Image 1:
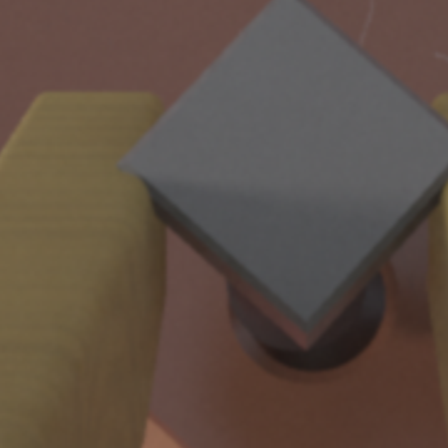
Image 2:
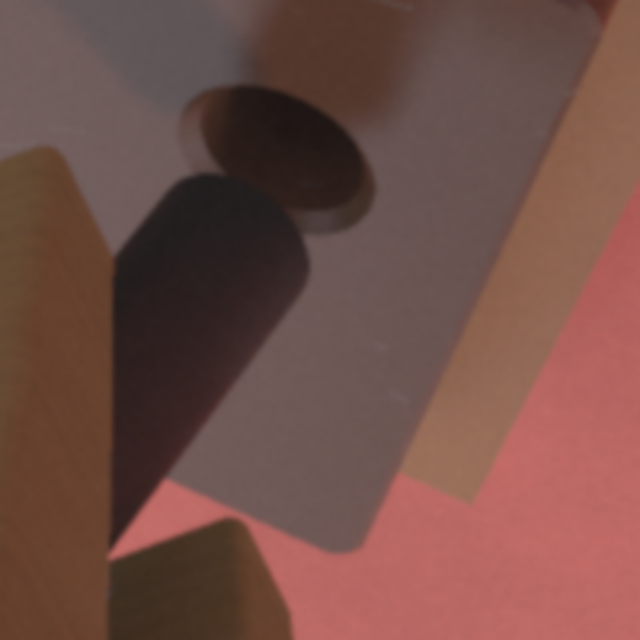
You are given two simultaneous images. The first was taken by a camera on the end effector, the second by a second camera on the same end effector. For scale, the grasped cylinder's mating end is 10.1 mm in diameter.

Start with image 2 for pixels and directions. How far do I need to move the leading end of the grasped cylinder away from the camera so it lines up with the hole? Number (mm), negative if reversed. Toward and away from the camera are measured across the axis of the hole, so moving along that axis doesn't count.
0.0

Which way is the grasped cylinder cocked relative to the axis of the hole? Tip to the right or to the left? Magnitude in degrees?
8° right

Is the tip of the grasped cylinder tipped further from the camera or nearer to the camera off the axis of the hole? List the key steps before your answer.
If it were straight, the grasped cylinder would be seen about 53° from end-on
It's seen about 47° from end-on
Its tail end leans 53 - 47 = 6° nearer to the camera, so its tip points further from the camera
Final answer: further
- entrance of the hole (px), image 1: (312, 298)
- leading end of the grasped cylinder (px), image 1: (296, 281)
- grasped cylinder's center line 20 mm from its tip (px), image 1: (296, 220)
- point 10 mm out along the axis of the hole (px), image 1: (288, 273)
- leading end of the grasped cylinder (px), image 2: (233, 242)
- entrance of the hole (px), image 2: (275, 161)
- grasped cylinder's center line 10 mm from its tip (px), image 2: (155, 343)
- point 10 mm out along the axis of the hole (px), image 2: (215, 279)
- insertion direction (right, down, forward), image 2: [0.35, -0.74, 0.57]
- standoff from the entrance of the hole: 7.0 mm
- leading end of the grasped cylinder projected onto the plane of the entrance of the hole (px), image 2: (275, 161)
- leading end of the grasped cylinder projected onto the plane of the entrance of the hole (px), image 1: (313, 298)

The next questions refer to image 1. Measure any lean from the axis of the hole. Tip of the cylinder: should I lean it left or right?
Right.

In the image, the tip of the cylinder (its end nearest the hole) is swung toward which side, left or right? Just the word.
left
